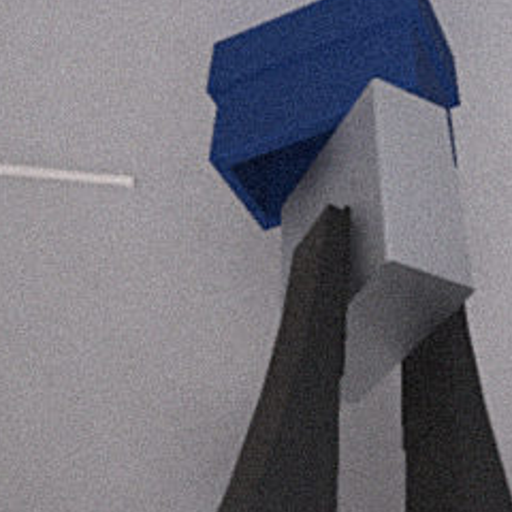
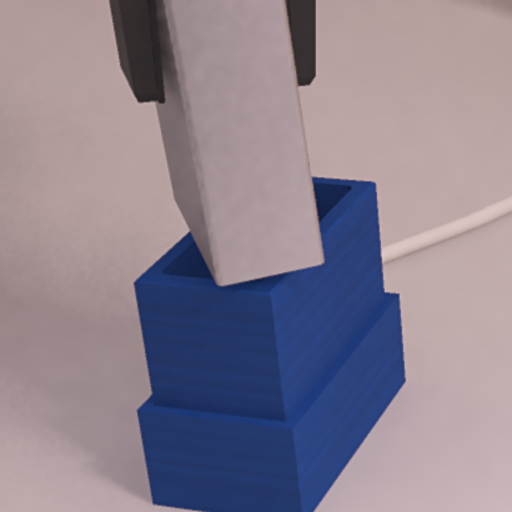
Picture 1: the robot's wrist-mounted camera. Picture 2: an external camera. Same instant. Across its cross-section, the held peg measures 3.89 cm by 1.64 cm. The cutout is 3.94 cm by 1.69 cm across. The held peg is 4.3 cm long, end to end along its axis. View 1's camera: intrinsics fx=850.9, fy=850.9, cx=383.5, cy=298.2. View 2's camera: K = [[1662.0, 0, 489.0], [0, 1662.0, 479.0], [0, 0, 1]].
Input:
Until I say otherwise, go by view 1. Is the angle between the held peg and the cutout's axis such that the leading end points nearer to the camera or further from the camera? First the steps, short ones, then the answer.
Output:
If it were straight, the held peg would be seen about 41° from end-on
It's seen about 43° from end-on
Its back end leans 43 - 41 = 2° further from the camera, so its leading end points nearer to the camera
Final answer: nearer

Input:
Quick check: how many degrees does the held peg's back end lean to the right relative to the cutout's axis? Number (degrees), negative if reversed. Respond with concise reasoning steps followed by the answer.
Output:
Leading end at [359, 163]
30 mm back along its center line: [366, 280]
If it were straight, that would be at [361, 276]
The difference has a component of 5.6 px to the right
At about 5.65 px/mm, that's 5.6 / 5.65 = 1.0 mm
Its back end leans asin(1.0 / 30) = 2° that way, so its leading end points to the left
Final answer: 2

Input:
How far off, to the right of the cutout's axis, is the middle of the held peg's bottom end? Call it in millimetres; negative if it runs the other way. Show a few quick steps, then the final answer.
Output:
Leading end at [359, 163], cutout at [333, 164]
Gap along the axis ≈ 2.3 mm
Pushed straight in, it lands at [359, 155]
Its miss has a component of 25.6 px to the right
Scale that way ≈ 4.96 px/mm
Offset = 25.6 / 4.96 = 5.2 mm
Final answer: 5.2

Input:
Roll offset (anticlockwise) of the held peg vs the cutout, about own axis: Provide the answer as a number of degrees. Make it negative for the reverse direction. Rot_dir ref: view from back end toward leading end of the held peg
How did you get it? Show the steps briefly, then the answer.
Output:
Across its leading end, its midline runs from [323, 148] to [394, 177]
Matched to the cutout, that would run from [342, 135] to [376, 189]
So it's rolled about 36° anticlockwise
Final answer: 36

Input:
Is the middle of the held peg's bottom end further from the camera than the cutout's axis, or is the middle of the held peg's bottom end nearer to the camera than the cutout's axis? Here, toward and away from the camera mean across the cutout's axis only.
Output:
nearer

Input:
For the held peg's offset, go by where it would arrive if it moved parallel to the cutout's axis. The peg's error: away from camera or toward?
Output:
Toward the camera.
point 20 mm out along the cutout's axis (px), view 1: [332, 236]
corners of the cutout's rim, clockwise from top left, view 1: [227, 166], [408, 101], [439, 162], [268, 220]
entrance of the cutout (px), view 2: [261, 227]
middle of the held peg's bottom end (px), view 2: [245, 228]
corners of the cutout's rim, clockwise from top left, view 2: [158, 273], [262, 178], [354, 185], [260, 284]
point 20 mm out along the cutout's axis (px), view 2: [247, 107]
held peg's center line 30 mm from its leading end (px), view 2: [212, 40]
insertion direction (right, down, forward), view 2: [0.04, 0.85, 0.53]
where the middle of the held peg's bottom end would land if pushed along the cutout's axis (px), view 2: [247, 241]
